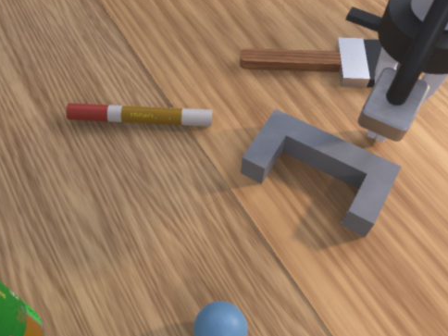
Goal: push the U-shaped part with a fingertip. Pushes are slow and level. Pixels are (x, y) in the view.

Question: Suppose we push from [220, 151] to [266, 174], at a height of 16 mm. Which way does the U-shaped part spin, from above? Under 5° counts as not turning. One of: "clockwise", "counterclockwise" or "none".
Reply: counterclockwise
